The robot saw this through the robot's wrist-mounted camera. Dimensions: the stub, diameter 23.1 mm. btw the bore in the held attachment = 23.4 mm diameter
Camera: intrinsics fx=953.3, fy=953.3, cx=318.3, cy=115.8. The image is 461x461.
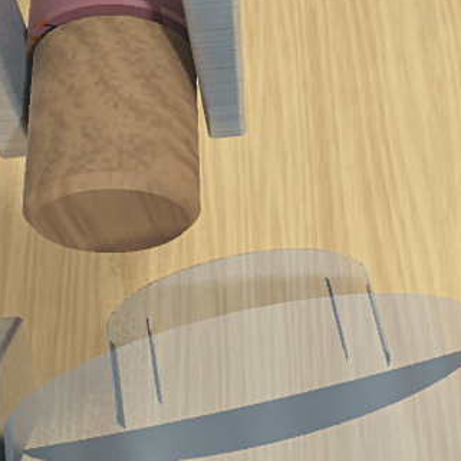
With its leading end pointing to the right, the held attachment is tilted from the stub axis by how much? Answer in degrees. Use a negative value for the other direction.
-8
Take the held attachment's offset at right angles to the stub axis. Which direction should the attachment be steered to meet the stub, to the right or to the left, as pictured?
It should be steered to the left.
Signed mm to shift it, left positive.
16.0 mm
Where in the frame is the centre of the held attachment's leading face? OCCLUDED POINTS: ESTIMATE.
(240, 305)
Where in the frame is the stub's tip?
(112, 223)
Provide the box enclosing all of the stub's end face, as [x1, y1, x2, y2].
[34, 188, 189, 252]
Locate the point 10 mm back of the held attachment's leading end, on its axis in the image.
(255, 383)
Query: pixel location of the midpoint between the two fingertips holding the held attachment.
(262, 346)
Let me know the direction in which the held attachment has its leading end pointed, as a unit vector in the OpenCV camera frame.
[-0.22, -0.84, 0.50]
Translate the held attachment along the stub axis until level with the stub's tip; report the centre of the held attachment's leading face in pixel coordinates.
(235, 214)
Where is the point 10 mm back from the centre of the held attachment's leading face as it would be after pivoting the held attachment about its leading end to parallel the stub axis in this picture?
(244, 385)
